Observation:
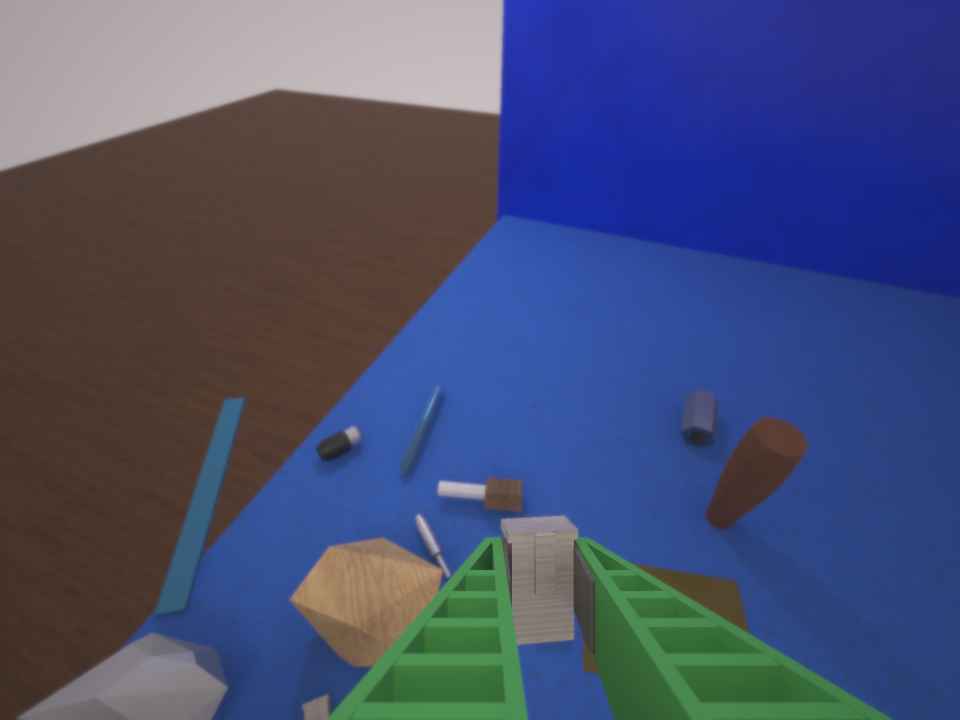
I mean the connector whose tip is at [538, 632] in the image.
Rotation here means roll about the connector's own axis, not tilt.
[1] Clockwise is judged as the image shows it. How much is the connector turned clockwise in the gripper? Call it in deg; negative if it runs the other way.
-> -8.3
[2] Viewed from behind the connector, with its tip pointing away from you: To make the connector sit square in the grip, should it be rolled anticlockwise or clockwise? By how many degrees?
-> 8.3 degrees clockwise
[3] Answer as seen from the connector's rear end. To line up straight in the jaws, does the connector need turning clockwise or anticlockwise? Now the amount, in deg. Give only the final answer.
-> 8.3 degrees clockwise
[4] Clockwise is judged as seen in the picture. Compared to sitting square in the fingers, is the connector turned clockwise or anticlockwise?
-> anticlockwise
